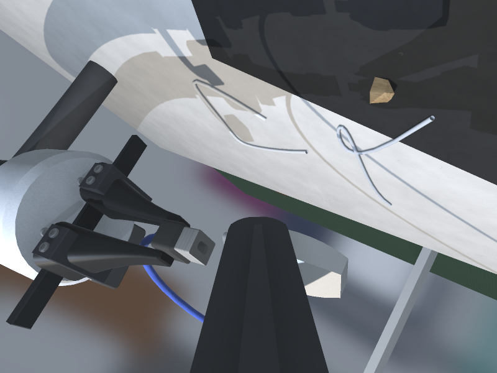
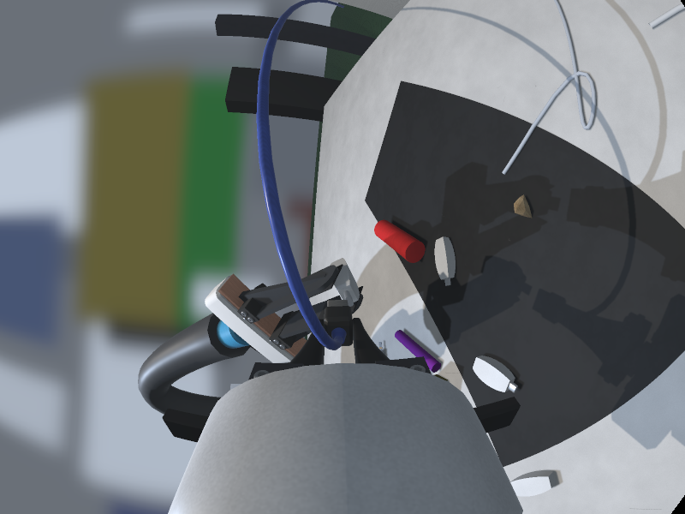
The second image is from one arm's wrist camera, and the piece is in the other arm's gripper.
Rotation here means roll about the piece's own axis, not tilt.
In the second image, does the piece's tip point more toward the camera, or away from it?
toward

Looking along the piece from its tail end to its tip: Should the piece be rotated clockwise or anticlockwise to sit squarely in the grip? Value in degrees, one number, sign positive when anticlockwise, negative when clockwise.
-15
